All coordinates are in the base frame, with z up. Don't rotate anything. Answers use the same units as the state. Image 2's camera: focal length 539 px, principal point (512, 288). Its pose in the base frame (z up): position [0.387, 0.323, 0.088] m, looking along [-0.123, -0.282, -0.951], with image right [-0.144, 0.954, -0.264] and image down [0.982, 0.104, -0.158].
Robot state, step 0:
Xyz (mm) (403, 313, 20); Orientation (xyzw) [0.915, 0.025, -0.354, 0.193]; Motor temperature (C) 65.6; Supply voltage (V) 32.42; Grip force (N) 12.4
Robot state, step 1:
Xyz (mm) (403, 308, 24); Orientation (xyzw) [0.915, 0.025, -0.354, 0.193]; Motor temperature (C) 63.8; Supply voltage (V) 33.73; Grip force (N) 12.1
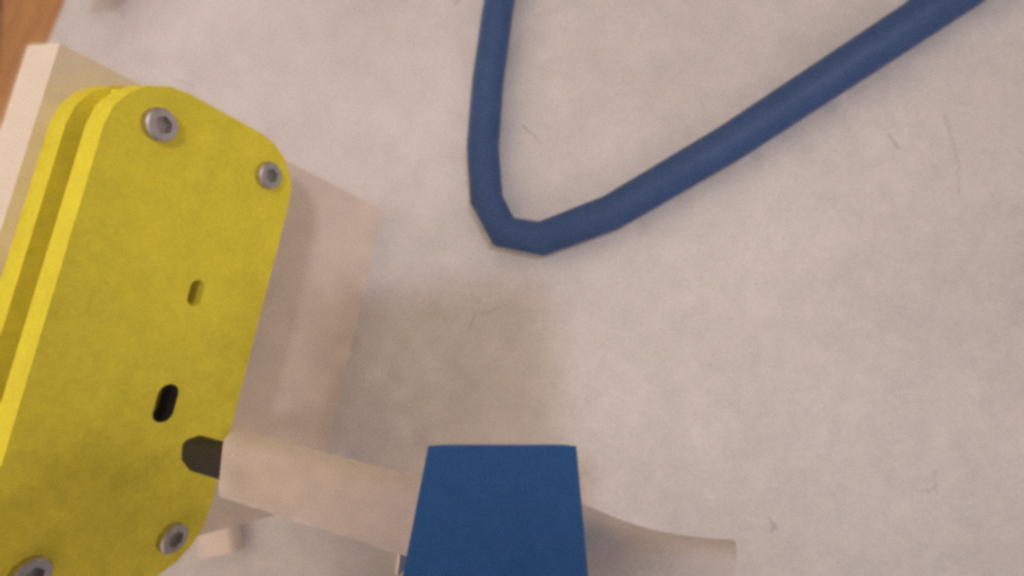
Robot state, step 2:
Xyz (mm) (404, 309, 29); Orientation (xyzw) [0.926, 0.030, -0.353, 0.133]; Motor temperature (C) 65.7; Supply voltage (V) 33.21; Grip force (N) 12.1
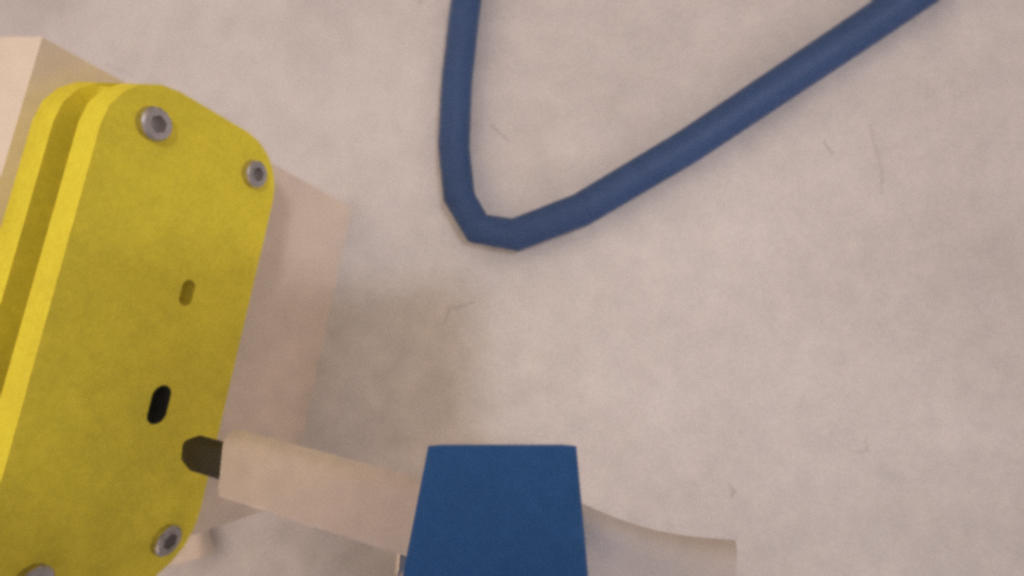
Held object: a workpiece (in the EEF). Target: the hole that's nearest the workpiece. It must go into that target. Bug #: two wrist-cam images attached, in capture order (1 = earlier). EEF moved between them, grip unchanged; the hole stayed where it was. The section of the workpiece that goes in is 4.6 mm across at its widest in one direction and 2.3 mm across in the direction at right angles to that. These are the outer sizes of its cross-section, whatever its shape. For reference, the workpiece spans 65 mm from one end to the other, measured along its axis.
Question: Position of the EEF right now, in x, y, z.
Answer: (404, 309, 29)

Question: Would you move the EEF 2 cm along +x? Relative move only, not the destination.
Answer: (20, 0, 0)
